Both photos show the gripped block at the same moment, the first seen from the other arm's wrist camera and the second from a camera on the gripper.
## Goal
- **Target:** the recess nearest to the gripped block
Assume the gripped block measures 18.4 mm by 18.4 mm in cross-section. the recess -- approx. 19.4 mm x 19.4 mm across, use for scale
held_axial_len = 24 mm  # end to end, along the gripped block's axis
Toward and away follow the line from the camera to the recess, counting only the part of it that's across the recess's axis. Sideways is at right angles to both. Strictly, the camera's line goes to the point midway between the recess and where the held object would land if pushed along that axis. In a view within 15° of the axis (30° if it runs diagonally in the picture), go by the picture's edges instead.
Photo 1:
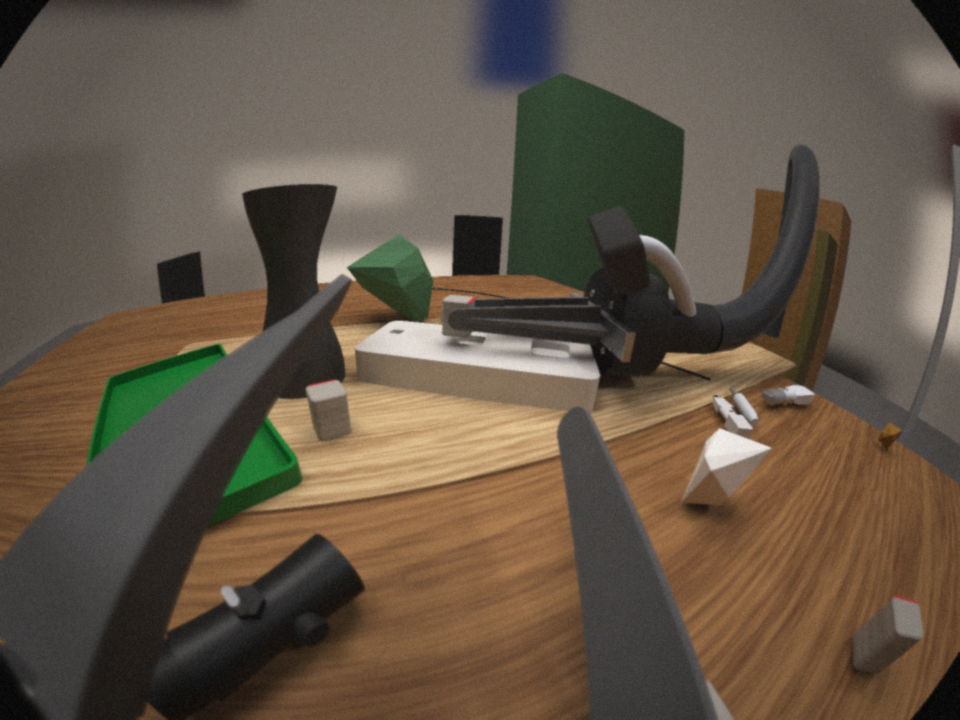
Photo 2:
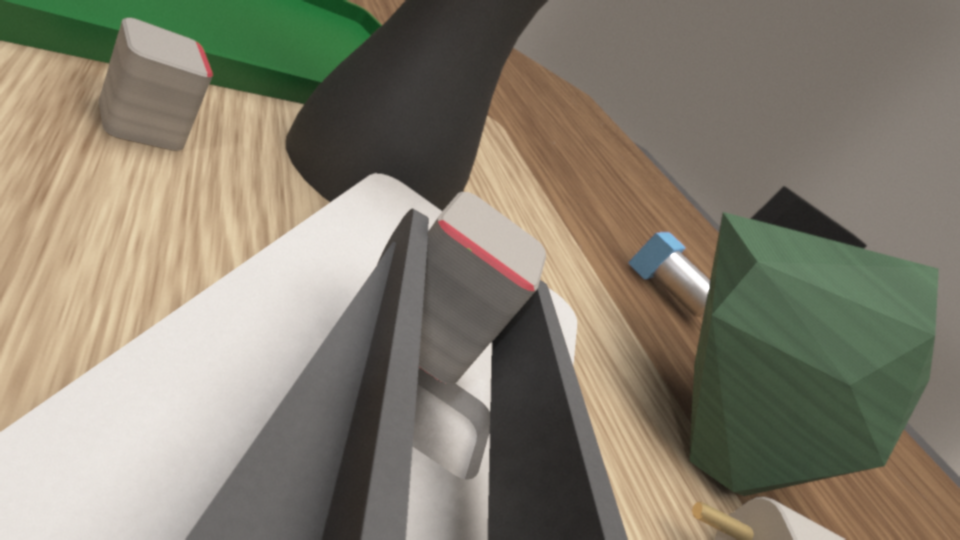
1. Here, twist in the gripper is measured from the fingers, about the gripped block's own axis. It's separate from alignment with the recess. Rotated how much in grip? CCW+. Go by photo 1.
-15.3°
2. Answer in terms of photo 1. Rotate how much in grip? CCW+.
+15.3°
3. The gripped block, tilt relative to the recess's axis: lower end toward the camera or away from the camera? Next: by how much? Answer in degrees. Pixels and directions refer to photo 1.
0.0 degrees
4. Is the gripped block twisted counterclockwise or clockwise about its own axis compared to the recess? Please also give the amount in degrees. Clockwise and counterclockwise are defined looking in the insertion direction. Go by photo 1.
Clockwise, 0.8 degrees
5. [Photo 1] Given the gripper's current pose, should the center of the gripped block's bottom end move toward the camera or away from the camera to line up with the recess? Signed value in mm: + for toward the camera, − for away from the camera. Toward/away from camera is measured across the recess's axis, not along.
-9.0
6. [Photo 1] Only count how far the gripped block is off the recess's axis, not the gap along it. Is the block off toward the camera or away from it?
toward
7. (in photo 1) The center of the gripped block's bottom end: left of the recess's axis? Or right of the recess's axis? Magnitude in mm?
Left, 9.0 mm
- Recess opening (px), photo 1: (470, 339)
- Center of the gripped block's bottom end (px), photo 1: (457, 333)
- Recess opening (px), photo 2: (440, 415)
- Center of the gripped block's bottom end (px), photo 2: (423, 332)
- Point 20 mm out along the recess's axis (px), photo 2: (506, 340)
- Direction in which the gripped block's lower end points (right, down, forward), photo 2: [-0.55, 0.71, 0.44]
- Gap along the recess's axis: 7.3 mm
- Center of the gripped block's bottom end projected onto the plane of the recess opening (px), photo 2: (403, 358)
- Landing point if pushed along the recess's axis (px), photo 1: (457, 343)
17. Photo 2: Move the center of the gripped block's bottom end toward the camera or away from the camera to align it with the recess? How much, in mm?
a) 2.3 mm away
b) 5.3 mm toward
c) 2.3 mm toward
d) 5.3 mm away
b
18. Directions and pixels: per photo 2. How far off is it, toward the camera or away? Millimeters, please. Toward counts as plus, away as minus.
-5.3 mm
